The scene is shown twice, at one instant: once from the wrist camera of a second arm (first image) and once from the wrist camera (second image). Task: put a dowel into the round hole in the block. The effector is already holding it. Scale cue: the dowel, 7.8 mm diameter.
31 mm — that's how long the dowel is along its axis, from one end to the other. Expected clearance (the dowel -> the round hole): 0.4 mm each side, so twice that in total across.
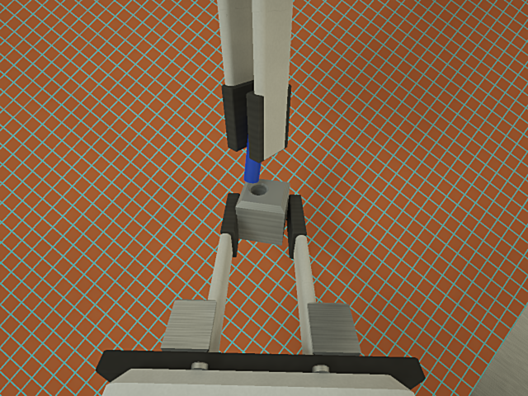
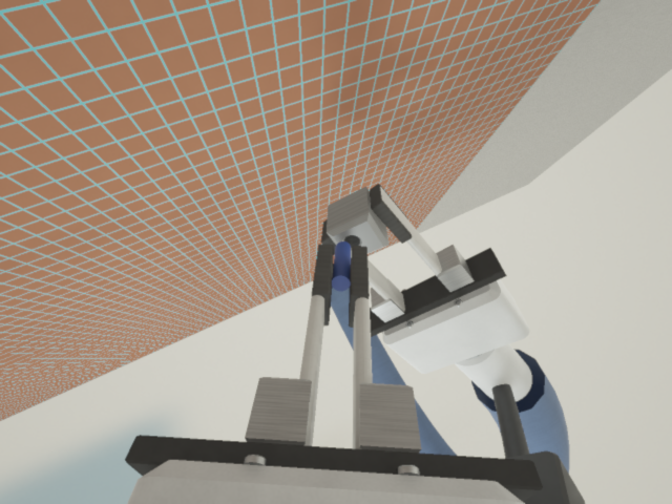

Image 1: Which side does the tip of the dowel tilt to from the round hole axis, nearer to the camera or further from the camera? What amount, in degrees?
nearer, 11°
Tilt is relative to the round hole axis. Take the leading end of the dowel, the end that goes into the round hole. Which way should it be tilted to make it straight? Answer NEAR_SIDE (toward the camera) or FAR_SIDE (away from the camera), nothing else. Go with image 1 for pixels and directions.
FAR_SIDE
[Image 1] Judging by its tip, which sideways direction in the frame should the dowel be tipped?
Right
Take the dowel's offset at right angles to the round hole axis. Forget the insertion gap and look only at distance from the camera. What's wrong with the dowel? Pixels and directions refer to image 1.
Too far from the camera.
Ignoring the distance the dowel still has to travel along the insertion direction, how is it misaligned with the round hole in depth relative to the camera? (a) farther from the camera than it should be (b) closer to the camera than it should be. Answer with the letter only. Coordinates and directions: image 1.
a
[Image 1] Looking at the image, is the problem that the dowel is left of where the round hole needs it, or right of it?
It's left of it.
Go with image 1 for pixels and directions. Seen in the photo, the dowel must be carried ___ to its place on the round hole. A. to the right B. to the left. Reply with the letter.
A
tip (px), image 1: (251, 179)
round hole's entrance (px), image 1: (258, 188)
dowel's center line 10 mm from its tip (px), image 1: (253, 161)
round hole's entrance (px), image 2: (352, 242)
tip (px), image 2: (343, 248)
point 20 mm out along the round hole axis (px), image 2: (353, 270)
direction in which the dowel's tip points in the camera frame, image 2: [0.05, -0.48, 0.88]
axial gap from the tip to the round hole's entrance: 3.8 mm
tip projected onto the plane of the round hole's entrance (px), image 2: (343, 243)
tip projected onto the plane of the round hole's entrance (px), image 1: (251, 185)
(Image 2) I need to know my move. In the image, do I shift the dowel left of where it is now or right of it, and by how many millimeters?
Right of it, 4.6 mm
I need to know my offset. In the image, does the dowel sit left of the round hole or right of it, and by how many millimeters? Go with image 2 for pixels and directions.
Left of it, 4.6 mm
